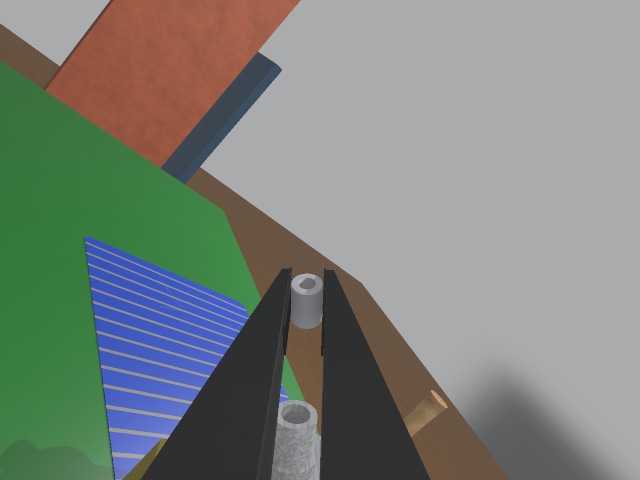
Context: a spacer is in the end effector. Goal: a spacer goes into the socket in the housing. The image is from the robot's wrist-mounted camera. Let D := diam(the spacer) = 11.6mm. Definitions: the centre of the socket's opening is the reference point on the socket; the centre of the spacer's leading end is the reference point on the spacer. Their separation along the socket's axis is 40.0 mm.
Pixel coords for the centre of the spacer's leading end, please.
(306, 317)

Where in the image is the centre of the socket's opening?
(295, 413)

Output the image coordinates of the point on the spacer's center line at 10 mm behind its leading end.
(306, 297)

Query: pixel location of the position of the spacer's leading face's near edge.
(305, 328)

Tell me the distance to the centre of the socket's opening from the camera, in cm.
18.7 cm

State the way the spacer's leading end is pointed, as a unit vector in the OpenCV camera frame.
[-0.02, 0.82, 0.57]

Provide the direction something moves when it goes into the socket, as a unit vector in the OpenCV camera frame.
[-0.12, 0.96, 0.27]

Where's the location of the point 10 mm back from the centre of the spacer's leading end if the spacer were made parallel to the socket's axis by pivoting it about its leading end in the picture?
(309, 292)

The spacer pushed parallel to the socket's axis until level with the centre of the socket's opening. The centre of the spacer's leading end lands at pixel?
(295, 408)

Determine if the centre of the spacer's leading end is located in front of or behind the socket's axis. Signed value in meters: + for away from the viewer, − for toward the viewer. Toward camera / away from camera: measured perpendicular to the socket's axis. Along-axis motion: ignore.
0.0029

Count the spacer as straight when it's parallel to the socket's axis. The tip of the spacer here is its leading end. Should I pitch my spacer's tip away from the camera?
No.

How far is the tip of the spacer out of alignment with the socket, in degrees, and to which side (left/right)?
4.5 degrees, right

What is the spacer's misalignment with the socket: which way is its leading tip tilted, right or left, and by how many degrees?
Right, 4.5 degrees

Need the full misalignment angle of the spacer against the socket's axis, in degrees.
19.8
